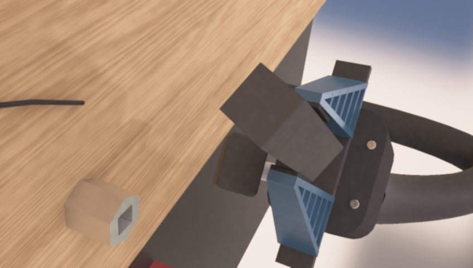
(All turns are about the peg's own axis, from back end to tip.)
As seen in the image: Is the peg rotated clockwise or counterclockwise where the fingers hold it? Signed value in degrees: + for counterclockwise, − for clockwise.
-26
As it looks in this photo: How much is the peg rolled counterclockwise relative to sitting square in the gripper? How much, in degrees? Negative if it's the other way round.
-26
